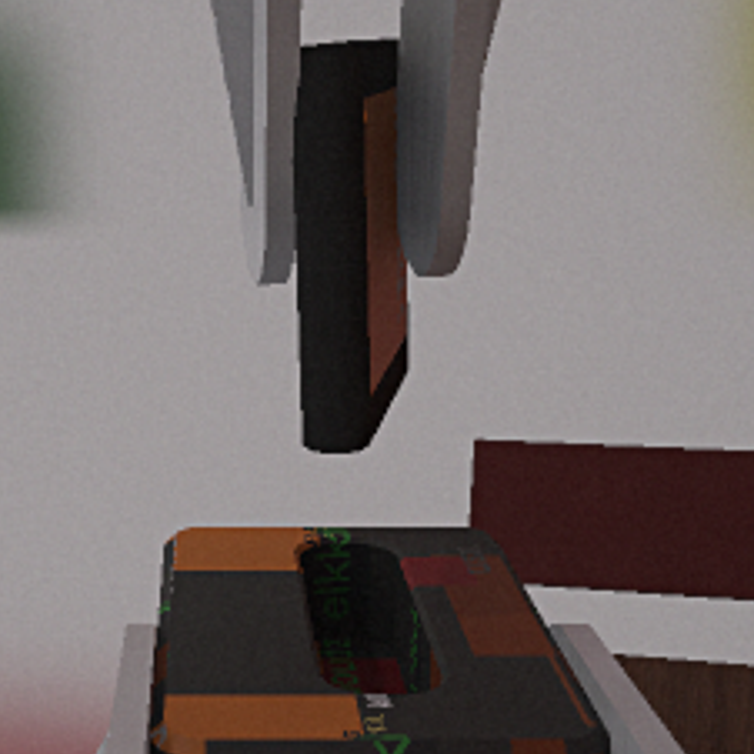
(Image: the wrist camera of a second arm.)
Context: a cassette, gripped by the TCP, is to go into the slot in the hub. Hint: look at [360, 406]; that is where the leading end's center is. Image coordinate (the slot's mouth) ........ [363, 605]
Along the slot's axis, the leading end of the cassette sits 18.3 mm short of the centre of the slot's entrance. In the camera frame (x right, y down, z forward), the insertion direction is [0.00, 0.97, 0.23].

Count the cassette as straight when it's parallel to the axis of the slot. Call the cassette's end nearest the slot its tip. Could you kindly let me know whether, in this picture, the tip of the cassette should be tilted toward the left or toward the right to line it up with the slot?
The tip should be tilted toward the left.
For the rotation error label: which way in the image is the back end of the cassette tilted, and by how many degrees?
Left, 3°
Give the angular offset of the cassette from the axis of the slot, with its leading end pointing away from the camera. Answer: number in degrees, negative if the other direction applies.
0
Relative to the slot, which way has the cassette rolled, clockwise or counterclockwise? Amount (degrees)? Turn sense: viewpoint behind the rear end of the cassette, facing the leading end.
15 degrees clockwise
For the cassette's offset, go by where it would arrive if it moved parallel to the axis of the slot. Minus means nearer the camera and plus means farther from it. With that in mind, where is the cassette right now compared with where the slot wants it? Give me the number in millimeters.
+10.9 mm
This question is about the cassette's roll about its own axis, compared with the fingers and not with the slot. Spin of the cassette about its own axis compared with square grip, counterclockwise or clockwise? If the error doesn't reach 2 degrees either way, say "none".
Clockwise
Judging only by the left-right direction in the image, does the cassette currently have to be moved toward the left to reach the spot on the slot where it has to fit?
No
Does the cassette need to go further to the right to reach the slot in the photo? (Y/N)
Y
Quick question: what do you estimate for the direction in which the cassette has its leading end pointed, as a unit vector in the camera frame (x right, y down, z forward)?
[0.05, 0.97, 0.23]
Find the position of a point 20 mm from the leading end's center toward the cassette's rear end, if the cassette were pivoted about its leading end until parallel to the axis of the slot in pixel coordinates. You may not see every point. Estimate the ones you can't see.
[365, 221]
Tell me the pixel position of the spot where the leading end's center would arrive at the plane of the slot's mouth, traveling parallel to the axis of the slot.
[356, 566]
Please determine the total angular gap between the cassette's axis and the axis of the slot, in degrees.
3
